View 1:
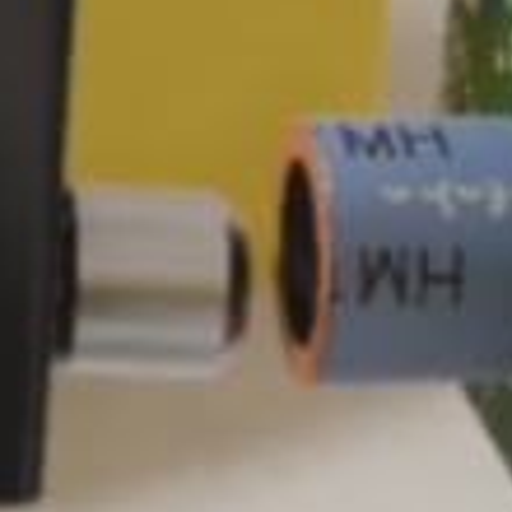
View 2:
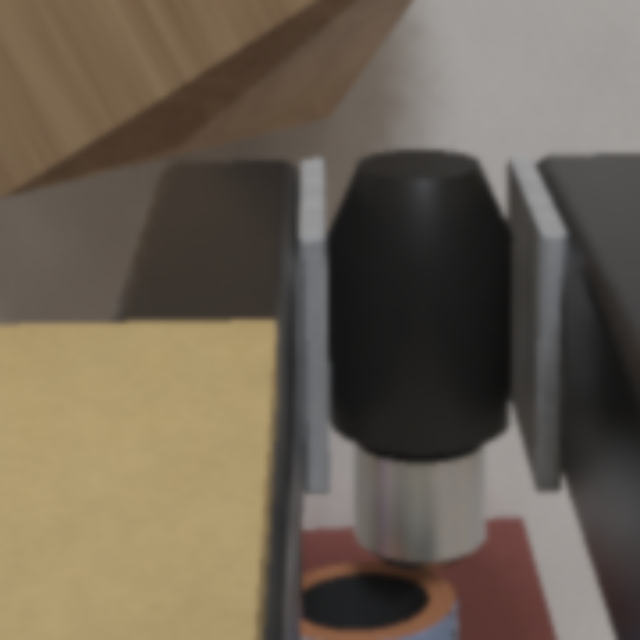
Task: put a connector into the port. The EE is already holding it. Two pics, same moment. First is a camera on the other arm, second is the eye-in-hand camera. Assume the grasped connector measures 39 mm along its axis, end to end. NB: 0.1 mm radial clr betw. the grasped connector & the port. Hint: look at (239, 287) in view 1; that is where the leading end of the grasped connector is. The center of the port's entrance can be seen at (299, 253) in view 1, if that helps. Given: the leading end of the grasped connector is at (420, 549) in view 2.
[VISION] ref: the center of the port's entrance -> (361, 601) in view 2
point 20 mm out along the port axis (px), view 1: (5, 257)
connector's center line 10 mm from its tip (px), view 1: (97, 279)
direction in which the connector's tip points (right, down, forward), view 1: [0.96, 0.00, 0.28]
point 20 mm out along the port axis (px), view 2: (348, 405)
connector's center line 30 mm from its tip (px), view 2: (419, 260)
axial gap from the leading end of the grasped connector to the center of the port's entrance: 3 mm
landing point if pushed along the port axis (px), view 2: (421, 575)
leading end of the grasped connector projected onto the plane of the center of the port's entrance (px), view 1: (277, 286)
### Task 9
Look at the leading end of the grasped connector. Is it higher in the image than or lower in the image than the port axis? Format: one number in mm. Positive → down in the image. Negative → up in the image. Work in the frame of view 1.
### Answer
2
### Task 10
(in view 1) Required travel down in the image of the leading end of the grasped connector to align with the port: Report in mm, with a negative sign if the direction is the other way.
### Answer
-2
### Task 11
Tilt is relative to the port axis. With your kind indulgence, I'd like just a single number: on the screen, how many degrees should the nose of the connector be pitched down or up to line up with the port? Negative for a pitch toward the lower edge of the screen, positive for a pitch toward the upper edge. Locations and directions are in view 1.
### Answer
+3.9°
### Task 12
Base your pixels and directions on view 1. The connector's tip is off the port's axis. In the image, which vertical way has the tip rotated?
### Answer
Down
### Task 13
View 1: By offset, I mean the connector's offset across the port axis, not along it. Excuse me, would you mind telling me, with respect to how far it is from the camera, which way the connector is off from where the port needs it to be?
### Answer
Too far from the camera
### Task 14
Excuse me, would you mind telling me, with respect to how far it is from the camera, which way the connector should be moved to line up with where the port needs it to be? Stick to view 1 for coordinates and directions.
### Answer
Nearer the camera
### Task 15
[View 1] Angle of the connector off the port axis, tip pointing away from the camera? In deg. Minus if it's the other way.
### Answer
-1.5
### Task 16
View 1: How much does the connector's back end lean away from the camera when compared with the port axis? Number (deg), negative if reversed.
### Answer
1.5
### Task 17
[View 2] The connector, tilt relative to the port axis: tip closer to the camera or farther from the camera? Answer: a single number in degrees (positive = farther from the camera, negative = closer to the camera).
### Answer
3.0
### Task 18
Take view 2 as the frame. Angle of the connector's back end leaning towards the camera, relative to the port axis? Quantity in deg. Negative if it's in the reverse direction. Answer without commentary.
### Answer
3.0
